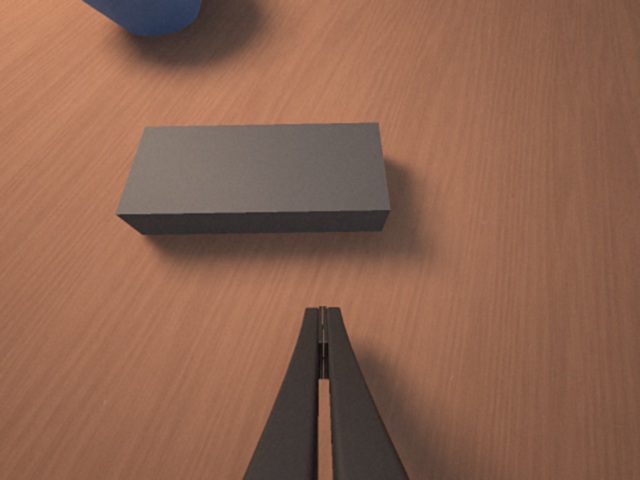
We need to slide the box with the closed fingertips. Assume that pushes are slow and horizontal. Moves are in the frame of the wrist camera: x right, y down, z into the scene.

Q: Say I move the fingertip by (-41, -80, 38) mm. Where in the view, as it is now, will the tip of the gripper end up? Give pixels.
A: (254, 171)

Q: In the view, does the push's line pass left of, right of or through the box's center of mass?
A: Through it

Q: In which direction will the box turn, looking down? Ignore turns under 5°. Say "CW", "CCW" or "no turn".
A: no turn
